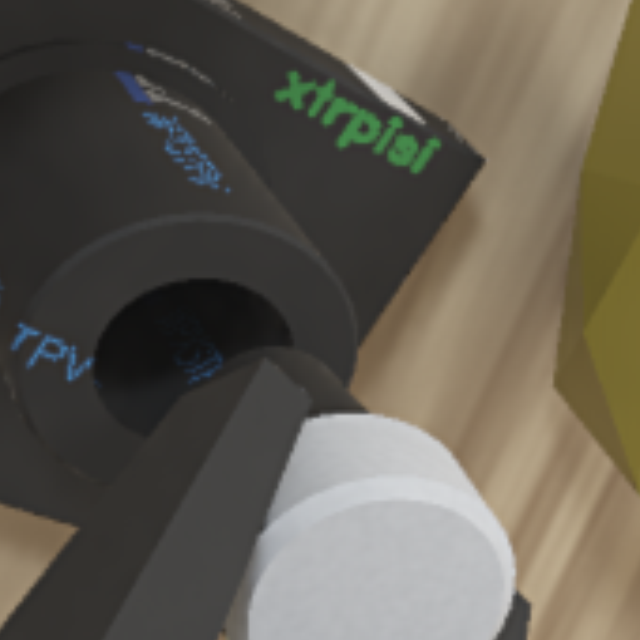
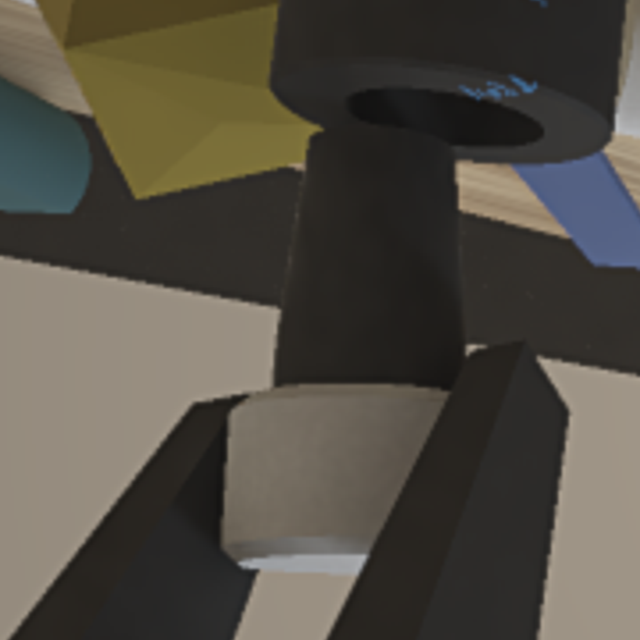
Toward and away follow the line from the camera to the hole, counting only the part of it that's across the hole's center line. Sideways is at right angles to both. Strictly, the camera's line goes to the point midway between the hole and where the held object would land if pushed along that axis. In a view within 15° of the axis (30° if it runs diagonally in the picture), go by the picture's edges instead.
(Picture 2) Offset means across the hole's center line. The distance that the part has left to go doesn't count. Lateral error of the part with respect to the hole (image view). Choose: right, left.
Left

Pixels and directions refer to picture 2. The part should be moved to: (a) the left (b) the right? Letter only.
b

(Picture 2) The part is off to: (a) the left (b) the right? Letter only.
a

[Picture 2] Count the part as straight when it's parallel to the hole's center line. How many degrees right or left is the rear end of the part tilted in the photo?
3.6° right.

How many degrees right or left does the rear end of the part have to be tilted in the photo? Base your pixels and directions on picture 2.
3.6° left.

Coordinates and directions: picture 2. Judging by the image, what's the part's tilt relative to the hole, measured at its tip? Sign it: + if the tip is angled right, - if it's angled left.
-3.6°

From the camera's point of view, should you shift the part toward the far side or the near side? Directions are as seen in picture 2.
The near side

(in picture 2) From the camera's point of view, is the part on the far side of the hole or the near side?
The far side

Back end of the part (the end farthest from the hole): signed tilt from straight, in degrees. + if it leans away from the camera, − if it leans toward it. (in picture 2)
-3.5°

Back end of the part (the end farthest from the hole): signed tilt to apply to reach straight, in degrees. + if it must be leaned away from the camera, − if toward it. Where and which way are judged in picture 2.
3.5°

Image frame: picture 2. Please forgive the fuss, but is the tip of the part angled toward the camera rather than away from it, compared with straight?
No
